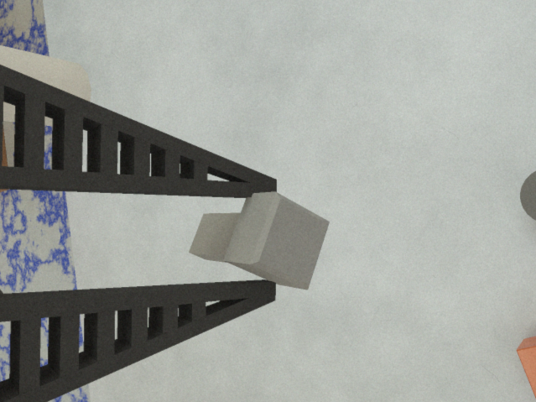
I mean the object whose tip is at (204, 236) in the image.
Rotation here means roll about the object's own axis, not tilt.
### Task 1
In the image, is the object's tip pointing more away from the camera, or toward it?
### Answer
away
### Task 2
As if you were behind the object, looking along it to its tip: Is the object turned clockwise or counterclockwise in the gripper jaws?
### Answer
clockwise
